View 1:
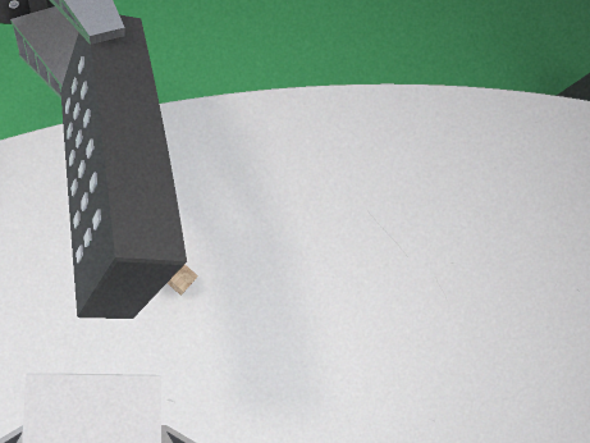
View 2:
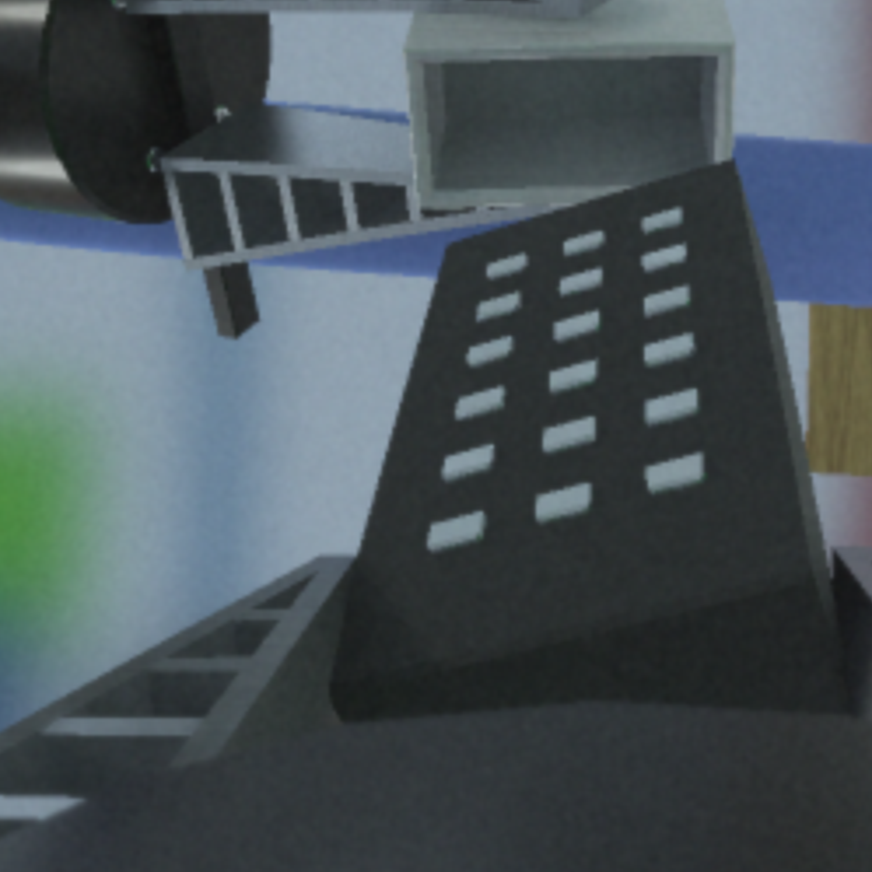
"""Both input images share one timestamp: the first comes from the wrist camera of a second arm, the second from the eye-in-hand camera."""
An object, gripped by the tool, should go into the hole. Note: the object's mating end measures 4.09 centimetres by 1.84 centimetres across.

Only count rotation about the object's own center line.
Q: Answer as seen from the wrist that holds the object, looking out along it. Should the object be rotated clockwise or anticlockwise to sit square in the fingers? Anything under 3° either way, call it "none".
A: Clockwise

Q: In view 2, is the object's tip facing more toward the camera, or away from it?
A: Away

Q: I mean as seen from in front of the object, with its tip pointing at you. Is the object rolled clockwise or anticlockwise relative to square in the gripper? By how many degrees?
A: 17° clockwise
